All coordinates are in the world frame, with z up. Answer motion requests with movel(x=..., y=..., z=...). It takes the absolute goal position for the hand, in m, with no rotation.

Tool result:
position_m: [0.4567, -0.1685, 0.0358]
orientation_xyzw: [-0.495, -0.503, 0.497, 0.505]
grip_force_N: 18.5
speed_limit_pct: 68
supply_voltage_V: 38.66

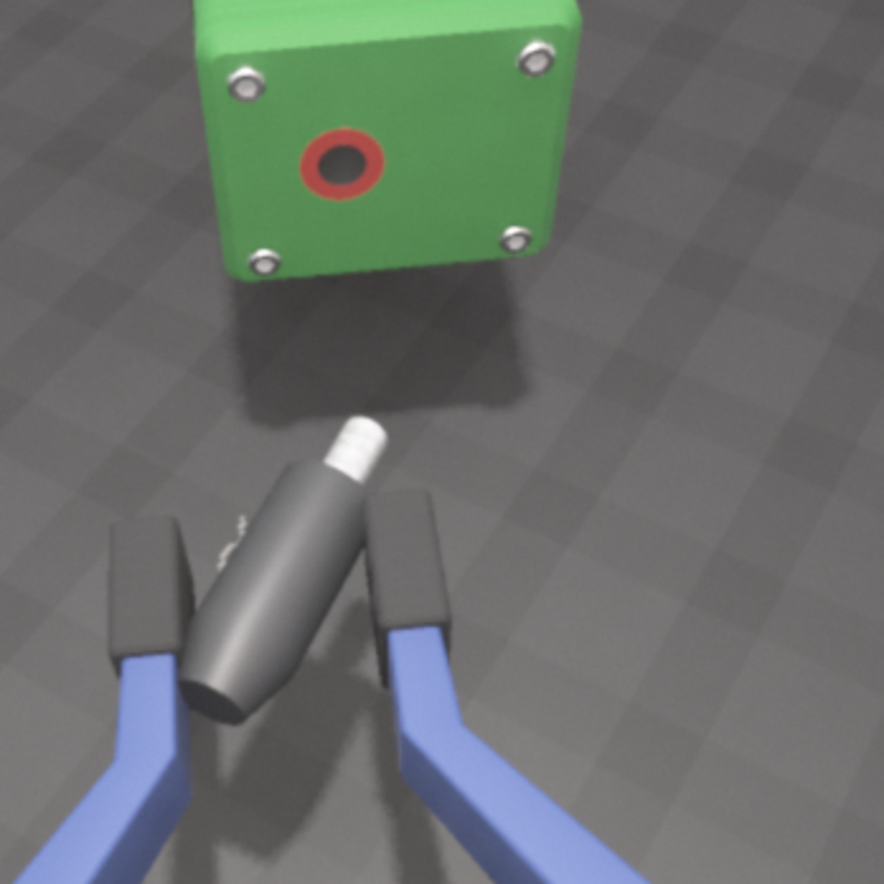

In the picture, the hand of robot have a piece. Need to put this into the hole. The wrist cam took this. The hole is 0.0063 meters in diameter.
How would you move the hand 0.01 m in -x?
movel(x=0.4467, y=-0.1685, z=0.0358)
